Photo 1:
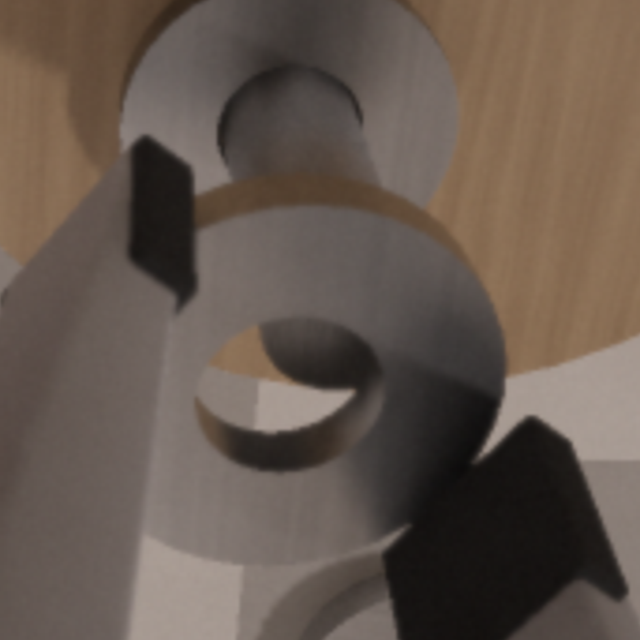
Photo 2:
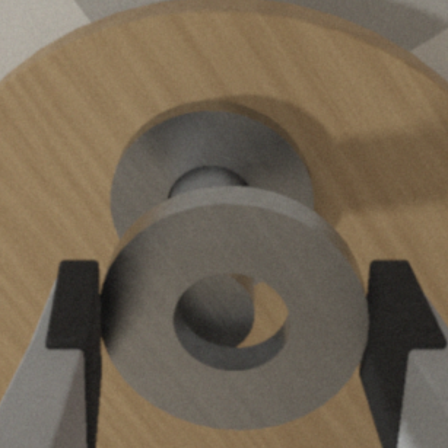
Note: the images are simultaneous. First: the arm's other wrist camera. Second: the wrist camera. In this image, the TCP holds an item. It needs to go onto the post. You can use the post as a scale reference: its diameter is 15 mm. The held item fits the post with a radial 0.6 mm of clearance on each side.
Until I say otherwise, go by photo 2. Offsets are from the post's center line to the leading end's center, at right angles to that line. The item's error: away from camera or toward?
Toward the camera.

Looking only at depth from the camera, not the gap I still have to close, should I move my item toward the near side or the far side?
Toward the far side.

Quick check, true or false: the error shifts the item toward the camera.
True

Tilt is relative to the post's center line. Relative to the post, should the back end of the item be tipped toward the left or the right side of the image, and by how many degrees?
Toward the right side, 2 degrees

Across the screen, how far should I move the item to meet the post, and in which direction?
4.1 mm to the left

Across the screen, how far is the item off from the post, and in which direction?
4.1 mm to the right

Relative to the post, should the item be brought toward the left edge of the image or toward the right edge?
It should be brought toward the left edge.
